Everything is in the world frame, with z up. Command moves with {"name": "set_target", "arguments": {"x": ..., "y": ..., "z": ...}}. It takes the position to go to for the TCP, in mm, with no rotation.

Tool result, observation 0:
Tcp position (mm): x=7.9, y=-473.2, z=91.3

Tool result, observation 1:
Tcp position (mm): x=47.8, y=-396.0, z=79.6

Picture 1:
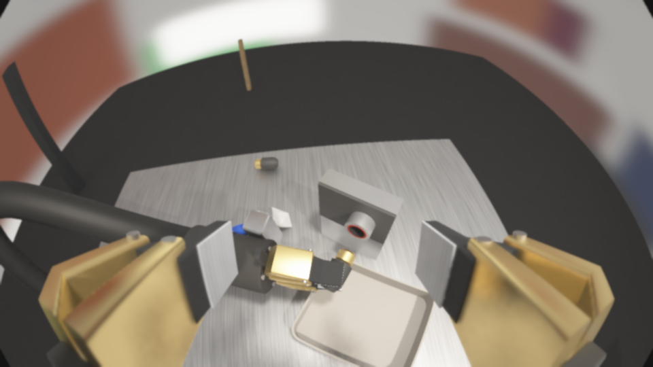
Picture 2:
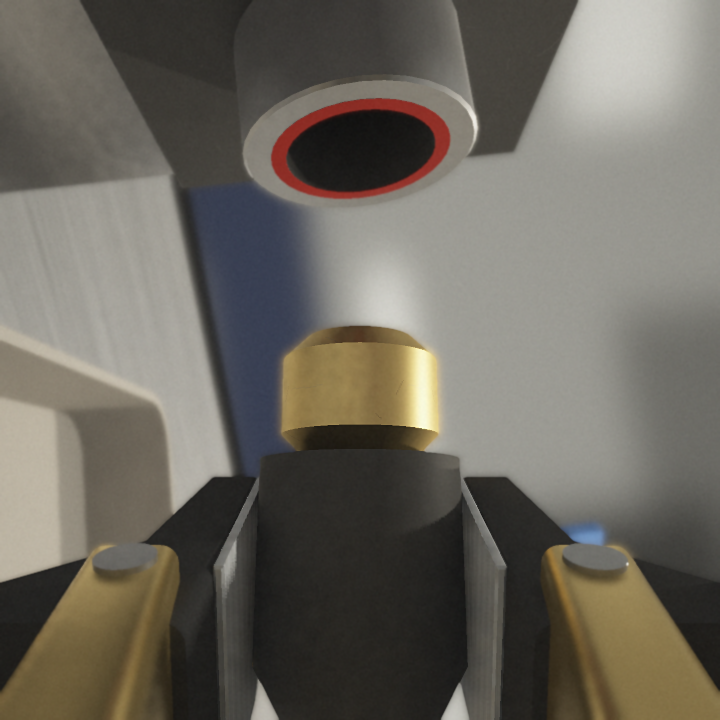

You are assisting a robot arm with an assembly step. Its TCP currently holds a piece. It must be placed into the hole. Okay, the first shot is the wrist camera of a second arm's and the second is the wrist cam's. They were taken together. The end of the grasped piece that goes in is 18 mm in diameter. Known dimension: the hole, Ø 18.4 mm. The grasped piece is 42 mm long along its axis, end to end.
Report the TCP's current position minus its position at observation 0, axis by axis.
x=39.9, y=77.2, z=-11.7
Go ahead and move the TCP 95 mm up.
{"name": "set_target", "arguments": {"x": 47.8, "y": -396.0, "z": 174.6}}
